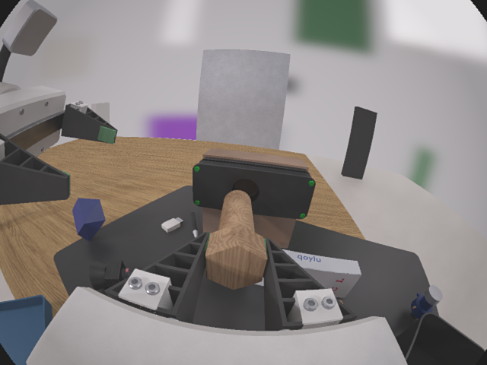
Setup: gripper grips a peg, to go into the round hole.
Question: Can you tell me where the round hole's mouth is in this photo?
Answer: (245, 192)
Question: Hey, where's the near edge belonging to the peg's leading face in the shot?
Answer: (240, 190)
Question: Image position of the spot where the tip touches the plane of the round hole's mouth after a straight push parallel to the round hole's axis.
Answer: (239, 195)
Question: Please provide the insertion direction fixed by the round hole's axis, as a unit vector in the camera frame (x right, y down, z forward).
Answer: [0.08, -0.39, 0.92]
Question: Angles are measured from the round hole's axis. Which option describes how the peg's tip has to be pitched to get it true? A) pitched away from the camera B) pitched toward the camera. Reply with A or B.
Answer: B
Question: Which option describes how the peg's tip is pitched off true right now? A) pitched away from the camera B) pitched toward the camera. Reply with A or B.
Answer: A
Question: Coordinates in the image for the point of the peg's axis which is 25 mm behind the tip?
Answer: (236, 215)
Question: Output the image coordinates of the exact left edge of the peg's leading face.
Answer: (224, 200)
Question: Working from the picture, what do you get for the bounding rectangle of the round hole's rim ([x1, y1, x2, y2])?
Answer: [231, 179, 258, 204]
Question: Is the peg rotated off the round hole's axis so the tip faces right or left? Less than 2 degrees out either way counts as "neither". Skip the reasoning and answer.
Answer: Left
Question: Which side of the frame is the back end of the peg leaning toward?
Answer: Right
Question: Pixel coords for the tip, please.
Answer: (237, 202)
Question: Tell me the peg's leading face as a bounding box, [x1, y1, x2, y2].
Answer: [223, 190, 250, 214]
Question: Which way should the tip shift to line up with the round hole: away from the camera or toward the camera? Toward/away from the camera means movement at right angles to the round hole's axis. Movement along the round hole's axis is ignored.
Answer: Toward
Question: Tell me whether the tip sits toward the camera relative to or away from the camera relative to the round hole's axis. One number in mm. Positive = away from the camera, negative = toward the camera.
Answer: 4.5
